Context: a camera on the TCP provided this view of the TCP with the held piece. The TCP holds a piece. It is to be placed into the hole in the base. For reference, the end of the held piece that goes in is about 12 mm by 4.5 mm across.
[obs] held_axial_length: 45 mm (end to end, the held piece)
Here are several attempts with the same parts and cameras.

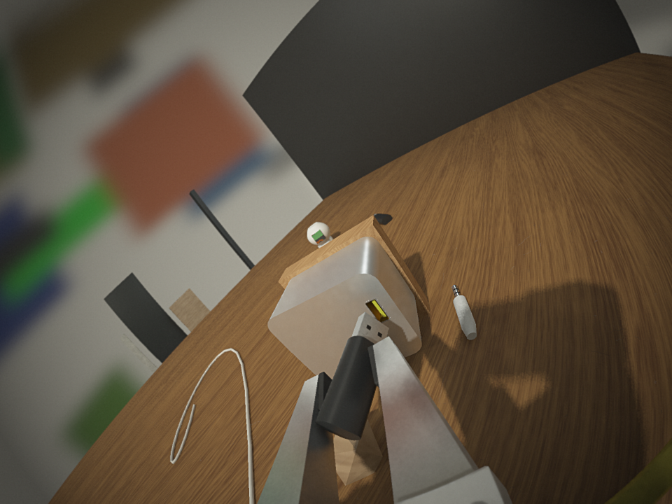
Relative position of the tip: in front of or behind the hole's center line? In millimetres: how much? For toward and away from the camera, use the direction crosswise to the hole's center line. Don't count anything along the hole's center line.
2 mm in front
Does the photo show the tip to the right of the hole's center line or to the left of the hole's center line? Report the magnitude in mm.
1 mm left
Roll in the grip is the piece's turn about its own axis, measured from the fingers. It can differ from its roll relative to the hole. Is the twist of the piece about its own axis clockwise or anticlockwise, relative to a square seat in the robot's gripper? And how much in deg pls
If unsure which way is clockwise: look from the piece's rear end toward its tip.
21 degrees anticlockwise
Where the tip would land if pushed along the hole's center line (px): (374,307)

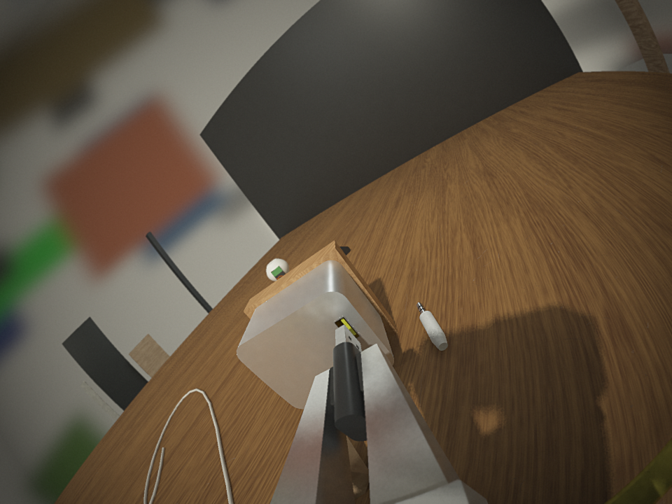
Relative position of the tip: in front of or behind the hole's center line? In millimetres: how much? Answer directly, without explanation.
0 mm
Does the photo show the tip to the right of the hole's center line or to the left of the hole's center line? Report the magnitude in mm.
0 mm
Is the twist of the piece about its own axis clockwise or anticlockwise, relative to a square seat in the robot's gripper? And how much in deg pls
0 degrees
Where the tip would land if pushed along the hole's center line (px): (347,329)

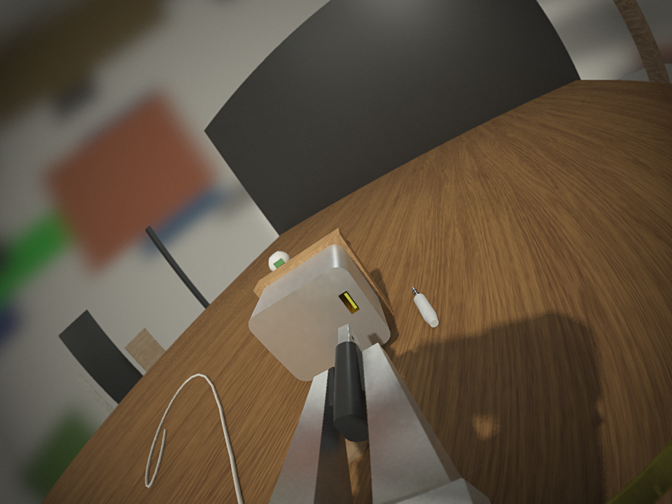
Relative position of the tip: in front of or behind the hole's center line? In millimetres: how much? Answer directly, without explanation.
2 mm behind
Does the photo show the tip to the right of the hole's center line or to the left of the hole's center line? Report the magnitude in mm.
2 mm left
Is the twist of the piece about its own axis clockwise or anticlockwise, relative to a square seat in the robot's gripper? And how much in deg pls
9 degrees clockwise
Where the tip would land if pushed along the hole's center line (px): (346,307)

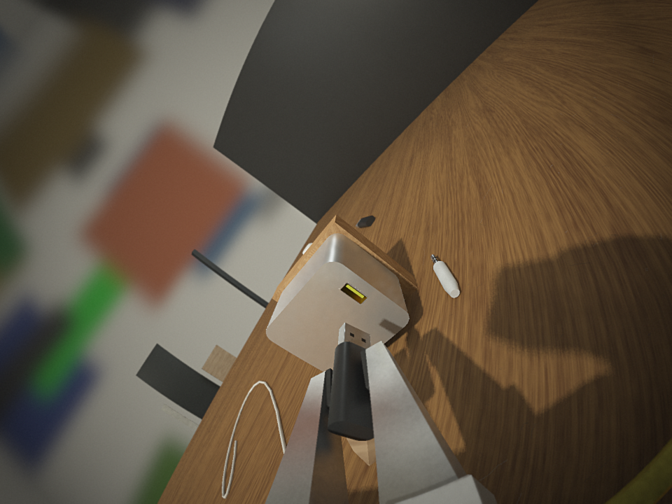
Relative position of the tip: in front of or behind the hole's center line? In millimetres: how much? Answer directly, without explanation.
5 mm behind
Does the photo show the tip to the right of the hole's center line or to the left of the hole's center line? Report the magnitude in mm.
0 mm
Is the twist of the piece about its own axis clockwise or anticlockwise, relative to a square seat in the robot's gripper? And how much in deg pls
24 degrees anticlockwise
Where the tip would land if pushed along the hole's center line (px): (354,303)

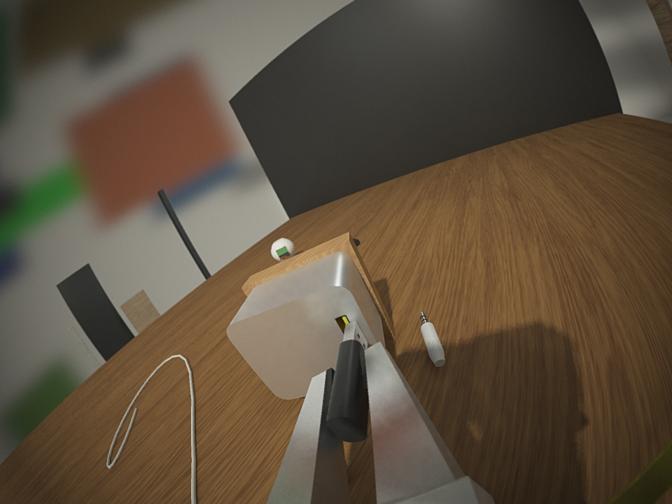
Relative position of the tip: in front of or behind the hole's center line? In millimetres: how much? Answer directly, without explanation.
2 mm behind
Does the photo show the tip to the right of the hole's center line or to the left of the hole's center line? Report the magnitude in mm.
4 mm right
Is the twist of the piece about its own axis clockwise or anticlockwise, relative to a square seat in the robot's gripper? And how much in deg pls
9 degrees clockwise
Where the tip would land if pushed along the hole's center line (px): (356,332)

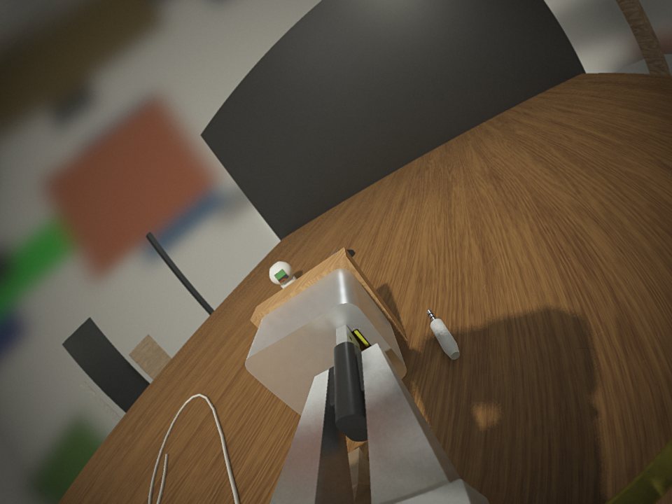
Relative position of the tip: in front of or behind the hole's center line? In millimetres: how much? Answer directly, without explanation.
3 mm in front
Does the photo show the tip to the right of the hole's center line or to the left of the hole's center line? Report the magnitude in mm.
5 mm left
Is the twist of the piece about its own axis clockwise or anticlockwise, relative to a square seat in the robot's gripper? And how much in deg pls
5 degrees clockwise
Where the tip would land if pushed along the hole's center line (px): (347,336)

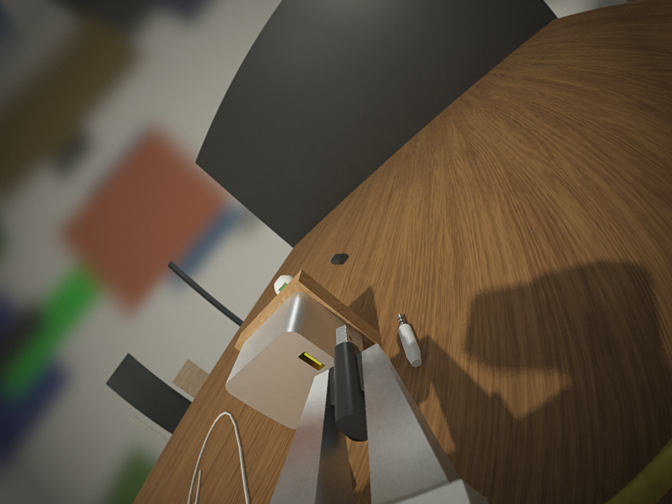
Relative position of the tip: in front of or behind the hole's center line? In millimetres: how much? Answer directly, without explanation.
17 mm in front
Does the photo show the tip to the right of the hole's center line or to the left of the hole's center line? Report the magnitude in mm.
15 mm right
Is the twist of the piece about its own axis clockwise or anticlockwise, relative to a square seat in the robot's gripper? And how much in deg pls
5 degrees clockwise
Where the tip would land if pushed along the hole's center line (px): (347,332)

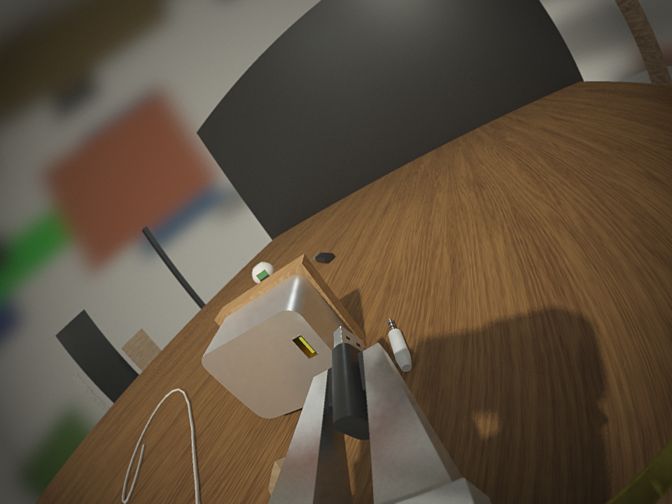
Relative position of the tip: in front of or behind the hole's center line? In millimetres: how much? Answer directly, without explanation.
7 mm in front
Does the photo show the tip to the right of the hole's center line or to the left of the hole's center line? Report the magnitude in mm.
18 mm right
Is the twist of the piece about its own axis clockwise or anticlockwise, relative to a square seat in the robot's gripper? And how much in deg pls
15 degrees anticlockwise
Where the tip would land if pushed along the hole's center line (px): (348,334)
